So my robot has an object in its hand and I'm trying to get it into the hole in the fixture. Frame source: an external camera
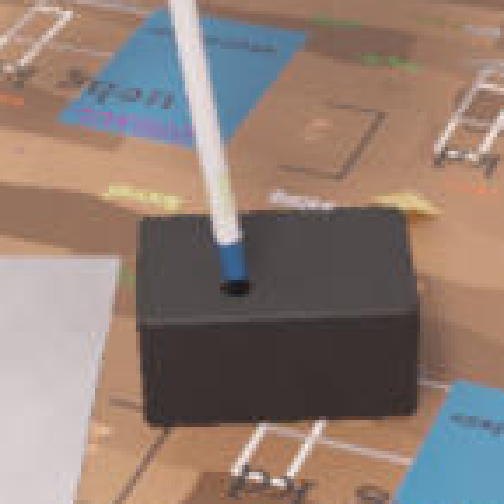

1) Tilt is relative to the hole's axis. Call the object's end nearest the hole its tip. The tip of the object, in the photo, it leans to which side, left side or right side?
right
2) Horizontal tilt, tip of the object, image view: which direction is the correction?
Left
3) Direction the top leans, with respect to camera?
Away from the camera.
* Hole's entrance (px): [236, 287]
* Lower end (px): [236, 277]
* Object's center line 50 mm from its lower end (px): [207, 129]
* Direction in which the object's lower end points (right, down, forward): [0.18, 0.88, 0.44]
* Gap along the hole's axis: 3.6 mm
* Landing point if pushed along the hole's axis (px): [236, 287]
